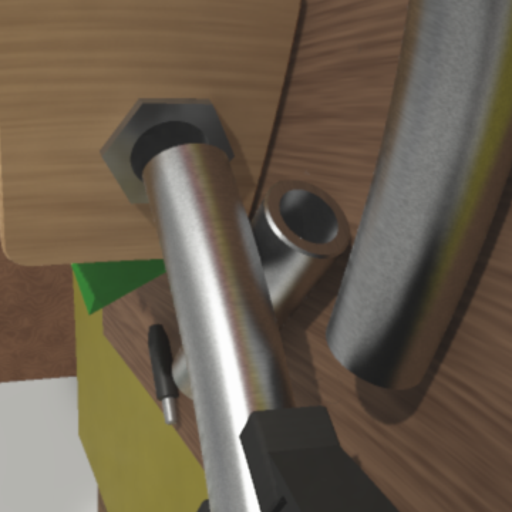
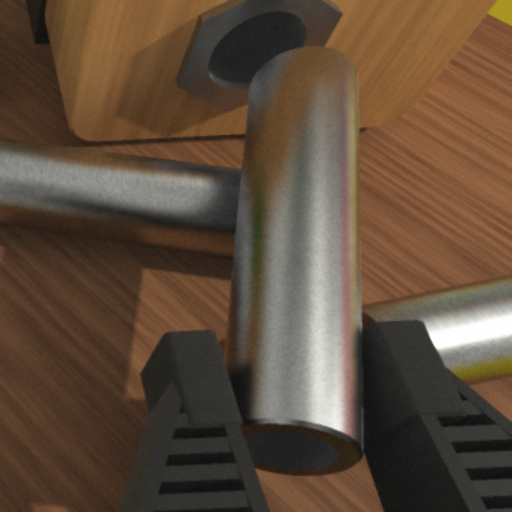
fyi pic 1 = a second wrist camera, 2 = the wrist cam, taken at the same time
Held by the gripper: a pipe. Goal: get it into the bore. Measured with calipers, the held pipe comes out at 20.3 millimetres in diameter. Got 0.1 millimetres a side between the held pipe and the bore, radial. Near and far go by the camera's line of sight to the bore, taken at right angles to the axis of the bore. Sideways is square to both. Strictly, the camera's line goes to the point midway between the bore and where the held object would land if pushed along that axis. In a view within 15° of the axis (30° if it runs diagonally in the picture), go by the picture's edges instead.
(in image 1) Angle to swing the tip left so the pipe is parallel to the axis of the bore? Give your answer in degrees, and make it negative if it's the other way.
9

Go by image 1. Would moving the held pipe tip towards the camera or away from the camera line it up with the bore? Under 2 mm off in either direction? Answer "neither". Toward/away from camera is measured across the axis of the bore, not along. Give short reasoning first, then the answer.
Image 1: tip at [185, 170], bore at [170, 155]
Image 2: tip at [301, 87], bore at [256, 52]
Let g be the gap along the axis, d the offset away from image 1's camera, and s the offset to the right in image 1
s ≈ 1.7 mm
In image 1 it looks 4.4 mm out along the axis: 0.63 g + 0.78 d - 0.01 s = 4.4
In image 2 it looks 4.9 mm across the axis (right is positive): -0.99 d - 0.12 s = 4.9
Solving: g = 13.4 mm, d = -5.2 mm
Final answer: Away

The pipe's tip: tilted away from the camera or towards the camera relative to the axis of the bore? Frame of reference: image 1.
Towards
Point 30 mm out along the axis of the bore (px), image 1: [210, 235]
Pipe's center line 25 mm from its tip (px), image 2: [298, 171]
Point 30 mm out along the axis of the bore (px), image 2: [299, 148]
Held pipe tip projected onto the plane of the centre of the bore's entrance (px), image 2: [282, 46]
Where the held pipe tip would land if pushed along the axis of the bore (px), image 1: [168, 138]

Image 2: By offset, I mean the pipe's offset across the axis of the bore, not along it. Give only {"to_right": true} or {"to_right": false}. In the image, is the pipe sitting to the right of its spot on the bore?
{"to_right": true}

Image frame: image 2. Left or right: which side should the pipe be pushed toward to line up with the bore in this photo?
left
